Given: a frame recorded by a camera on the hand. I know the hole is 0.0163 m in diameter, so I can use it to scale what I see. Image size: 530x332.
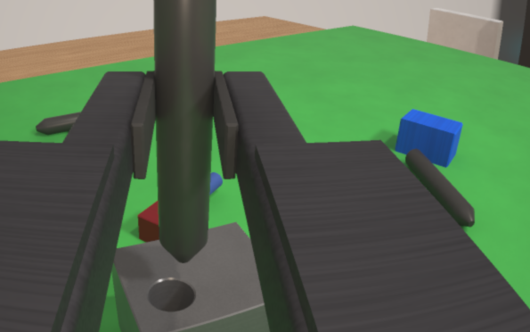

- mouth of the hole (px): (171, 294)
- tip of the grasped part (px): (183, 258)
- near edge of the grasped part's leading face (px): (183, 263)
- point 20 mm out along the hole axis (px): (170, 252)
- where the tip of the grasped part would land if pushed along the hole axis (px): (183, 291)
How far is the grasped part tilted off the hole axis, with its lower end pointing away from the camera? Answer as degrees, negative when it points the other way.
4
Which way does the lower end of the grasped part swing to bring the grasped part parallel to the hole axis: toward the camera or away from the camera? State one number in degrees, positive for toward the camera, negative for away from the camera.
4
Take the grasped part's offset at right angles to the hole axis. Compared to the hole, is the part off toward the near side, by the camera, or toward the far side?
Toward the far side, 1.1 mm.
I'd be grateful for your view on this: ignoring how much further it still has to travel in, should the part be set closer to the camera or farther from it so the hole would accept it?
closer
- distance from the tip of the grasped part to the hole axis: 4.4 mm
